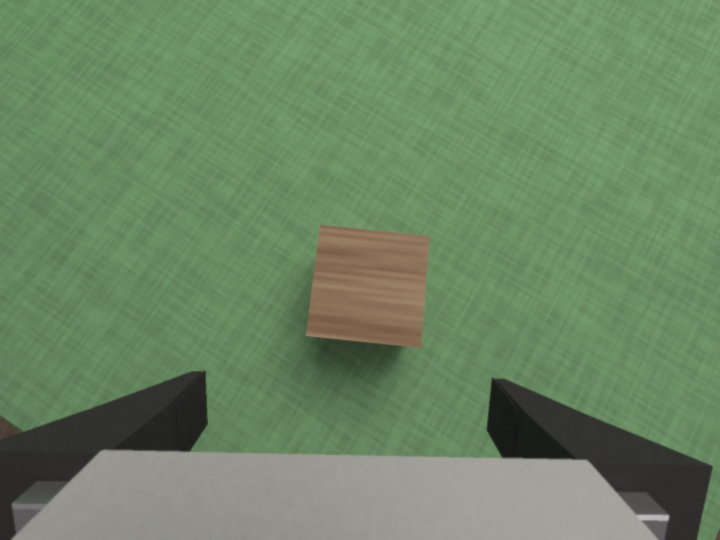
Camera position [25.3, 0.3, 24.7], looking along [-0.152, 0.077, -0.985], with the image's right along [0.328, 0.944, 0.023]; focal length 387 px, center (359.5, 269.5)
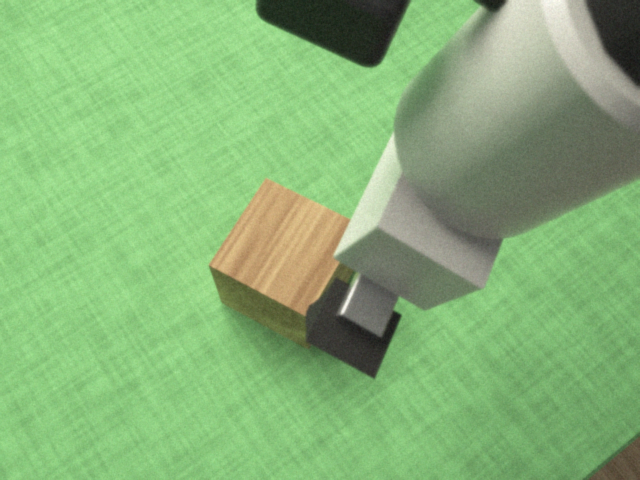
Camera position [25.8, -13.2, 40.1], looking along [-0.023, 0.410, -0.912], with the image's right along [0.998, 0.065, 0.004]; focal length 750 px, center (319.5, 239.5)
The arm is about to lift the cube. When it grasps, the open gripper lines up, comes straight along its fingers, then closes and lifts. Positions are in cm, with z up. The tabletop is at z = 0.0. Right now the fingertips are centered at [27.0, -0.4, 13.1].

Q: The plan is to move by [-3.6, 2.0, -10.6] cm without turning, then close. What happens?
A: It's held firmly, and lifts cleanly.

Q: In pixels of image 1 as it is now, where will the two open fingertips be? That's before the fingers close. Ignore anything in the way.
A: [291, 294] and [431, 298]

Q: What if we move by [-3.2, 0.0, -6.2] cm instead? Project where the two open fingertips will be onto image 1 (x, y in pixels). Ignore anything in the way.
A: [238, 306] and [414, 311]

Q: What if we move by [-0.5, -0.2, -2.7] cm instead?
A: [226, 373] and [453, 378]

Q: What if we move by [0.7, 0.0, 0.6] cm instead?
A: [205, 429] and [507, 435]

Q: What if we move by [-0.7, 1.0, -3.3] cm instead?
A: [260, 357] and [474, 363]

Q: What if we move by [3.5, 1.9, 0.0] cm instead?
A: [309, 498] and [600, 503]

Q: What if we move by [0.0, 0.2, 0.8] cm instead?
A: [202, 400] and [503, 407]

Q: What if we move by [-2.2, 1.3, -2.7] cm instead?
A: [251, 314] and [471, 320]

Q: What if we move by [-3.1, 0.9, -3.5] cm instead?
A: [242, 297] and [449, 303]
